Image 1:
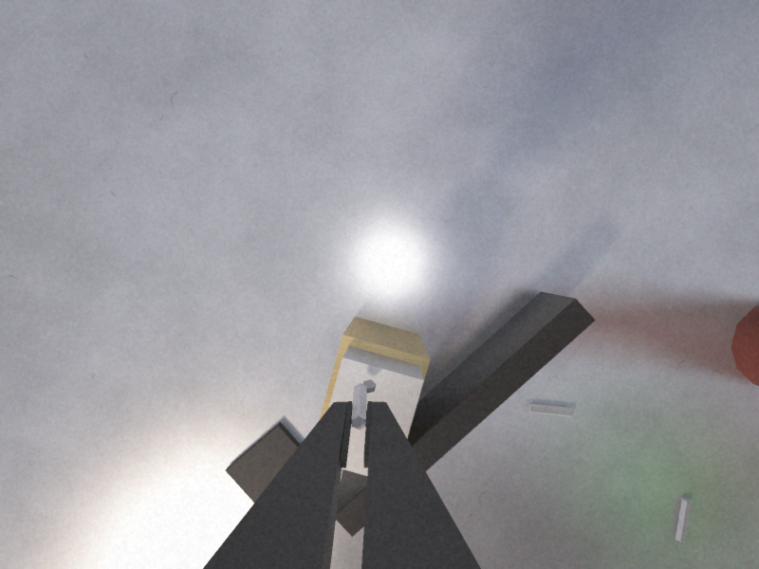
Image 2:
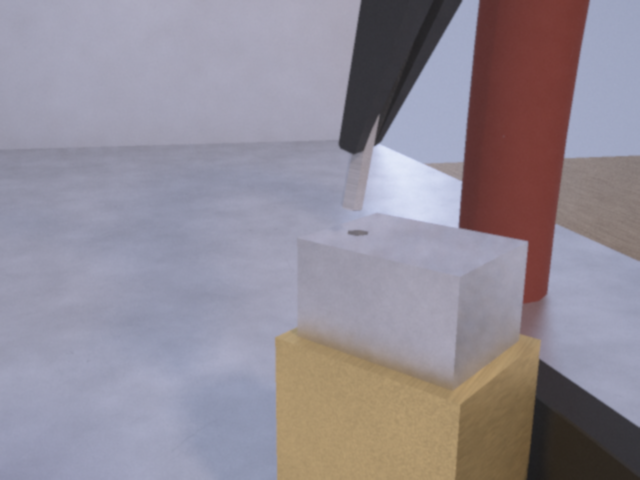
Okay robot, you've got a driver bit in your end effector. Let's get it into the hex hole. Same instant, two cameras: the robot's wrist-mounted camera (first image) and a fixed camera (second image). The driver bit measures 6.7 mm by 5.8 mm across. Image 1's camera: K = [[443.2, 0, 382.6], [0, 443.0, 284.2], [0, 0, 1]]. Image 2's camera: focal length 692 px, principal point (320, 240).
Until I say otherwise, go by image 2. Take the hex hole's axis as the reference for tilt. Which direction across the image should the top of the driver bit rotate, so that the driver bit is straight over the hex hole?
Left
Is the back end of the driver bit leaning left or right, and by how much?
Right, 9°
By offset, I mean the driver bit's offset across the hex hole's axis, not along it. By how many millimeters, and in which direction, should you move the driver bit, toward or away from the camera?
3.0 mm away from the camera
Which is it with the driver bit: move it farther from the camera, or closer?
Move it farther from the camera, 3.0 mm.
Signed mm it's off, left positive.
2.1 mm
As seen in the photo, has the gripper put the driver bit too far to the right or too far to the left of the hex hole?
It has put it too far to the left.
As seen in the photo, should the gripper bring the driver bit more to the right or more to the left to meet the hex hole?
It should bring it more to the right.
